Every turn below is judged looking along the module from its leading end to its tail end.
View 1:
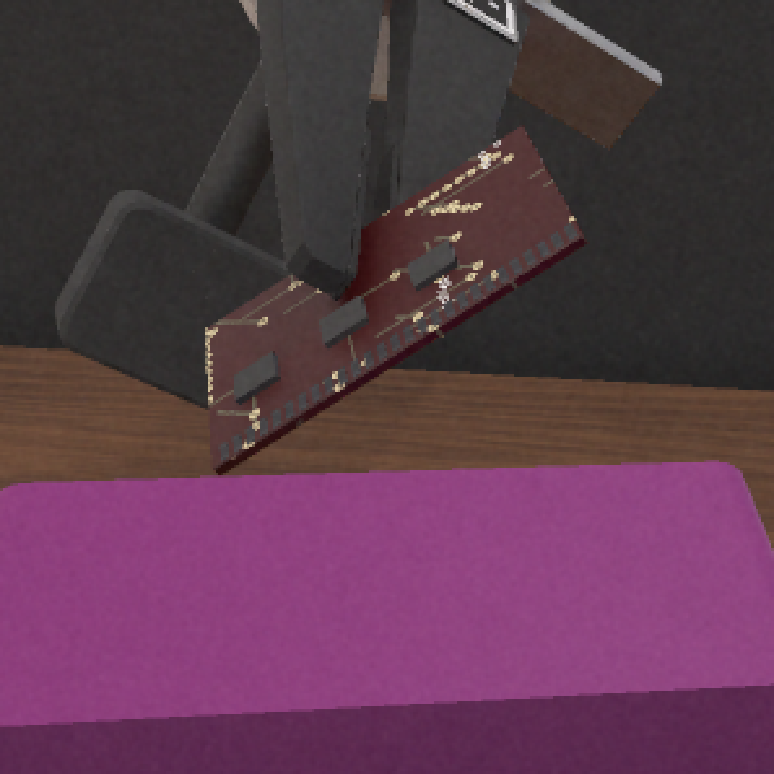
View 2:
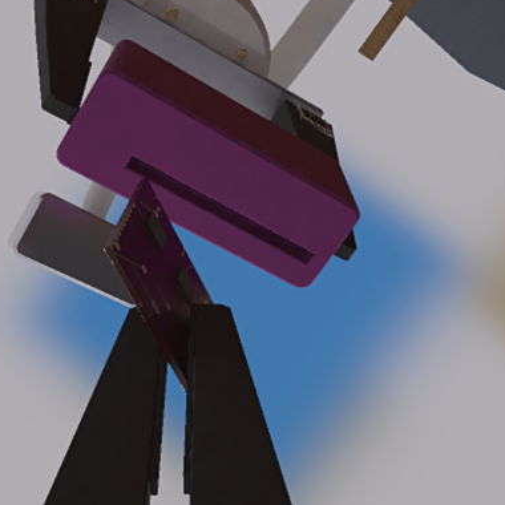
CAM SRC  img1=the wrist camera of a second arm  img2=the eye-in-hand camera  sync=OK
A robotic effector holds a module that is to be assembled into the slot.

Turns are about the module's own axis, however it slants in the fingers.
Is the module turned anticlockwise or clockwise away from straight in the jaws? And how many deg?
clockwise, 25.7°
